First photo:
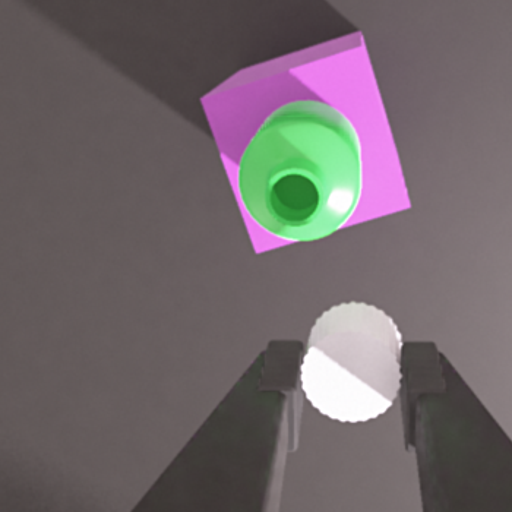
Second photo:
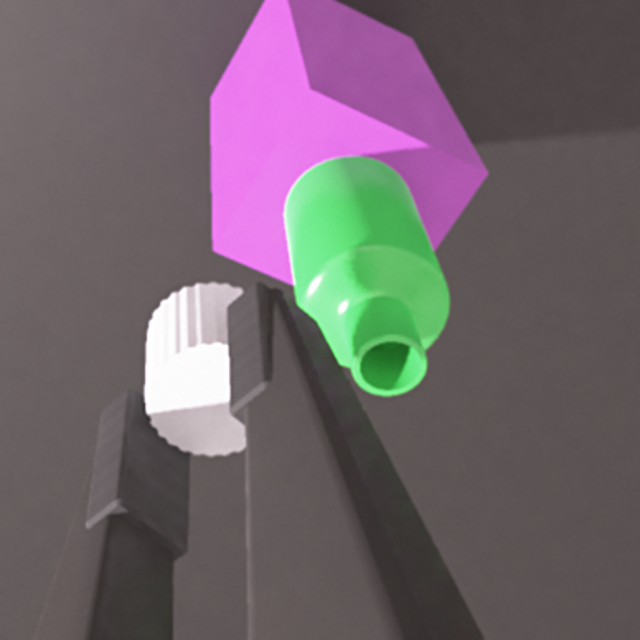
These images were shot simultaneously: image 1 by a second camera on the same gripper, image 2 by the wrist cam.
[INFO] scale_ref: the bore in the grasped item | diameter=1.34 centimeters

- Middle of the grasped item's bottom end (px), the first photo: (355, 345)
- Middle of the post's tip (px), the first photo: (294, 197)
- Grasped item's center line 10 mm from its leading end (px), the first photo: (352, 367)
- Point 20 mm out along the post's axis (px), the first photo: (286, 226)
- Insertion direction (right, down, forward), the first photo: [0.02, -0.32, 0.95]
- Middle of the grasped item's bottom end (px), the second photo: (210, 335)
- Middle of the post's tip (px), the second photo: (389, 366)
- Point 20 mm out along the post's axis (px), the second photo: (416, 467)
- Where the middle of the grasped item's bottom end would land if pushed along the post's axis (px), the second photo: (209, 307)
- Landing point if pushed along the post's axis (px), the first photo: (355, 332)
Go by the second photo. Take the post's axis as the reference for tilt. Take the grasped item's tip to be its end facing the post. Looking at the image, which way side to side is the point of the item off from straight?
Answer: Left
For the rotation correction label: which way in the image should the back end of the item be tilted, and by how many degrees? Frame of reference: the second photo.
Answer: Left, 2.1°
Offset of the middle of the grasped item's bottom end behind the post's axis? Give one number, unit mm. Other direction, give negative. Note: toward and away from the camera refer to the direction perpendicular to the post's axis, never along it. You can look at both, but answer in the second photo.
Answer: -15.3
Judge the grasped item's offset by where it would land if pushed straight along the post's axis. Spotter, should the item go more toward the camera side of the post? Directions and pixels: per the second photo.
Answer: No
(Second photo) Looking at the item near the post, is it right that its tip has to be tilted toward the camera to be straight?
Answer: Yes
